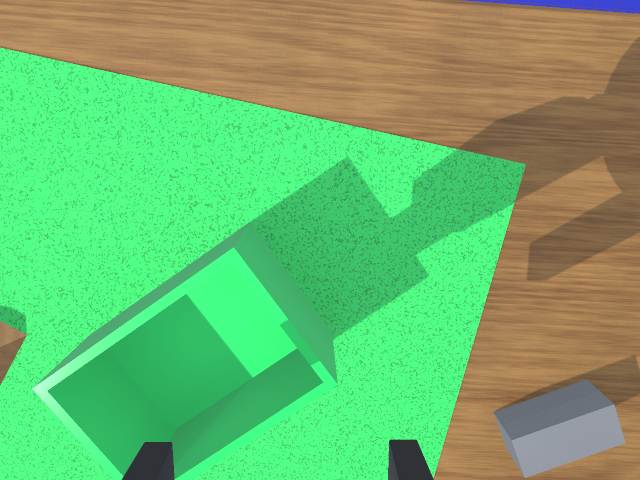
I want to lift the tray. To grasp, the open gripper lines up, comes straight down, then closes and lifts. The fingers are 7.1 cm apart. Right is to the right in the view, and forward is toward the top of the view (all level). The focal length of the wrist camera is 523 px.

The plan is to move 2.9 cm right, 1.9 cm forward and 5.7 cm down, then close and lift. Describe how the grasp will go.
It's held firmly, and lifts cleanly.
